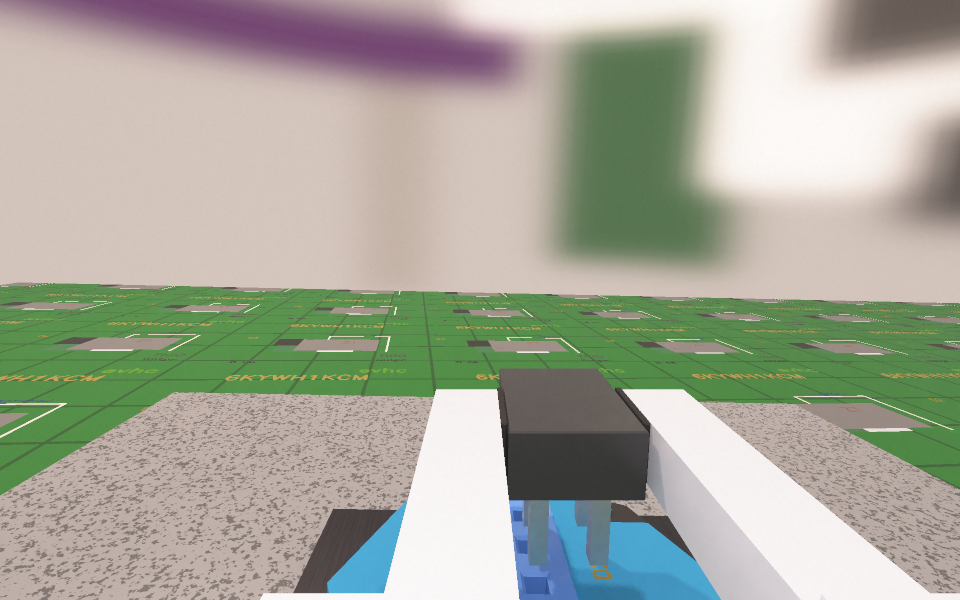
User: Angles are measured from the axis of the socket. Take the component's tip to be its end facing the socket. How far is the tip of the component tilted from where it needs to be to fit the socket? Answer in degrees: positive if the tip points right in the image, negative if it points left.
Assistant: +2°

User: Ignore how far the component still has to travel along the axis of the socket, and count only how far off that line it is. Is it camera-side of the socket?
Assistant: Yes.

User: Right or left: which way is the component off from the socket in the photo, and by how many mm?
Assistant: Right, 12 mm

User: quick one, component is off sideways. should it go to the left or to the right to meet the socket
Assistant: to the left

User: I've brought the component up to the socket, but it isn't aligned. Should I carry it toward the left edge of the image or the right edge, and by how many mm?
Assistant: The left edge, 12 mm
